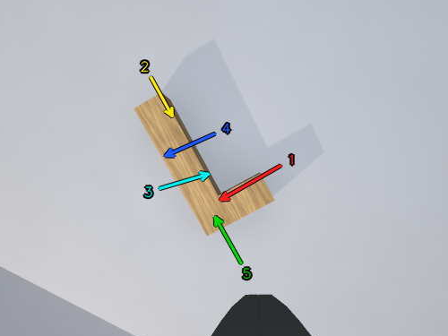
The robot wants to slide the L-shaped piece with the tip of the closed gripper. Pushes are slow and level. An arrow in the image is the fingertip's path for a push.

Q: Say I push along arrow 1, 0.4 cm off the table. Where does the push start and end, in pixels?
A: From [280, 165] to [221, 199]

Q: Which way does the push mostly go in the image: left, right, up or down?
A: left

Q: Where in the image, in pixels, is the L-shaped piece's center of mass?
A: [203, 175]

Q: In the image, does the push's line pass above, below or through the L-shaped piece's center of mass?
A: Below it

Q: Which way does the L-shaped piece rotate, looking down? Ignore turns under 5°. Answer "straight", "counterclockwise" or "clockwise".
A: clockwise
